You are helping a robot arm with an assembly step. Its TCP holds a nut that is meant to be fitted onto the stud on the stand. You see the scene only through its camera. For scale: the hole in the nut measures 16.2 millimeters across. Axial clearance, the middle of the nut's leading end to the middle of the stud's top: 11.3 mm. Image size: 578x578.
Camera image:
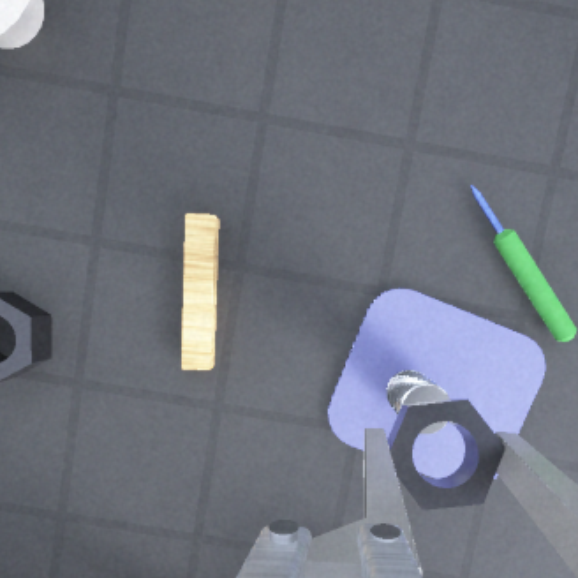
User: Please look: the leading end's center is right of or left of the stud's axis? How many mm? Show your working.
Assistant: Leading end at [435, 448], stud at [426, 409]
Gap along the axis ≈ 11.3 mm
Pushed straight on, it lands at [425, 436]
Its miss has a component of 0.3 px left
Scale that way ≈ 3.38 px/mm
Offset = 0.3 / 3.38 = 0.1 mm
Final answer: 0.1 mm left

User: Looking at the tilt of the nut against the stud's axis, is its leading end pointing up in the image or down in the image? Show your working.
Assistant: Leading end at [435, 448]
10 mm back along its center line: [442, 452]
If it were straight, that would be at [445, 460]
The difference has a component of 7.7 px up in the image
At about 3.81 px/mm, that's 7.7 / 3.81 = 2.0 mm
Its tail end leans asin(2.0 / 10) = 12° that way, so its leading end points down in the image
Final answer: down

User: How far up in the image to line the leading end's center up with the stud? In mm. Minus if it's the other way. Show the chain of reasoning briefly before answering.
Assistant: Leading end at [435, 448], stud at [426, 409]
Gap along the axis ≈ 11.3 mm
Pushed straight on, it lands at [425, 436]
Its miss has a component of 26.9 px down in the image
Scale that way ≈ 3.31 px/mm
Offset = 26.9 / 3.31 = 8.1 mm
Final answer: 8.1

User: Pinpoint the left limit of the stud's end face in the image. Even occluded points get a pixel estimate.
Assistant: [401, 409]
